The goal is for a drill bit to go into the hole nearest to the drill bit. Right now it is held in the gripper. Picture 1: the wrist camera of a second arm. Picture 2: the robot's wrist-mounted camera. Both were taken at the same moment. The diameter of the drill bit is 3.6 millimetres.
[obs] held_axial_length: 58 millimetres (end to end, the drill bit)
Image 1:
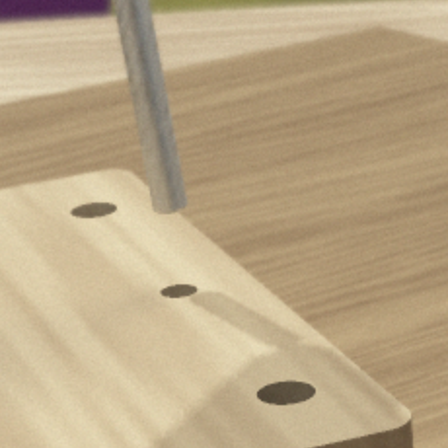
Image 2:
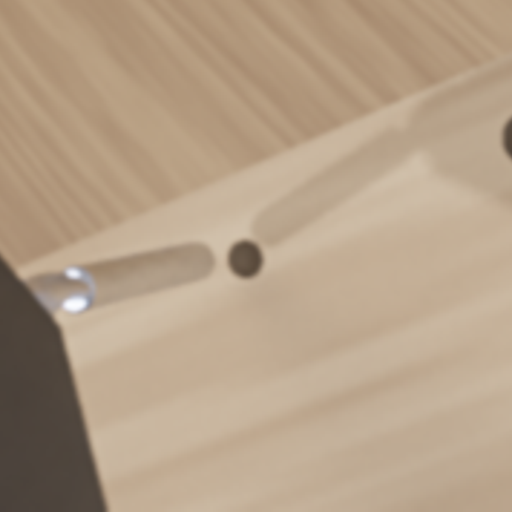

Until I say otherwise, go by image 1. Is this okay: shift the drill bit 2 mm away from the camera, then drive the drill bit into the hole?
No. That move goes the wrong way. Swing the drill bit's back end 5° right and 4° toward the camera, pivoting on its leading end. Move the drill bit 2 mm toward the camera. Then slide it straight in.
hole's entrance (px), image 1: (179, 291)
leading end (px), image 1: (171, 210)
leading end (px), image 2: (199, 260)
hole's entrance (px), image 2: (245, 259)
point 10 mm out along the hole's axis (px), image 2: (213, 258)
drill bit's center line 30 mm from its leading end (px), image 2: (51, 295)
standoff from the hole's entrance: 8 mm
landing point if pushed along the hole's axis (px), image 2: (225, 260)
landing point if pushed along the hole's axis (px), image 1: (178, 284)
